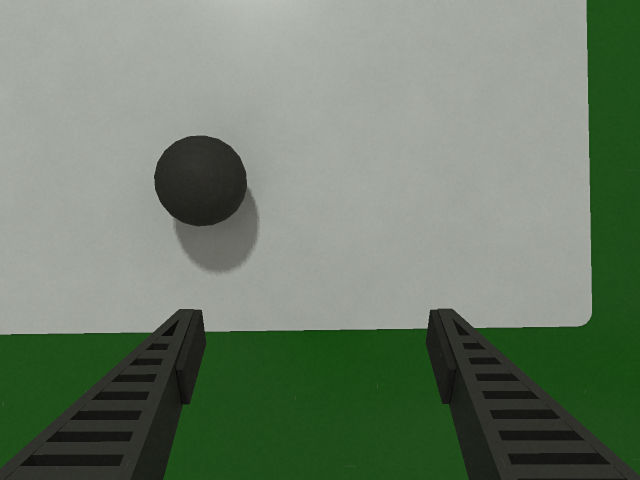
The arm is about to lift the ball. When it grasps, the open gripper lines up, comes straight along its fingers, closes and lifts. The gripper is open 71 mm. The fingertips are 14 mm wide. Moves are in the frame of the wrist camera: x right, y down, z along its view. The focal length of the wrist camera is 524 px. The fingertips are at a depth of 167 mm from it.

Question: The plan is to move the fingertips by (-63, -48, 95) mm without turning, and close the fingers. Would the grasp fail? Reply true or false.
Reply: true

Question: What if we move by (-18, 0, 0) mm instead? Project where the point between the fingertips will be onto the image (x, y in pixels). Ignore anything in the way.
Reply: (258, 326)

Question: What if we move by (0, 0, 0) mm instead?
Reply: (314, 326)

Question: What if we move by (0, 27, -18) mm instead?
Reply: (315, 432)

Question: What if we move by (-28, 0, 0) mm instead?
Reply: (229, 326)

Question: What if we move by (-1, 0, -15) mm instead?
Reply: (313, 334)

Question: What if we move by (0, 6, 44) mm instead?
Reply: (316, 322)

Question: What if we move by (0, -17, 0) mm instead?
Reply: (316, 271)

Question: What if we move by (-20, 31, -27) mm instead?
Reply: (240, 460)
